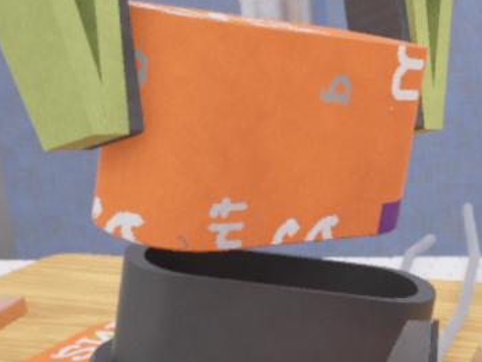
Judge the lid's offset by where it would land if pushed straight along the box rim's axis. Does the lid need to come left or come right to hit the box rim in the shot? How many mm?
Right, 4.7 mm

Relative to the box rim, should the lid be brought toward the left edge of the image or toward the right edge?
It should be brought toward the right edge.

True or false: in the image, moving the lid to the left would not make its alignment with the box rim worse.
False
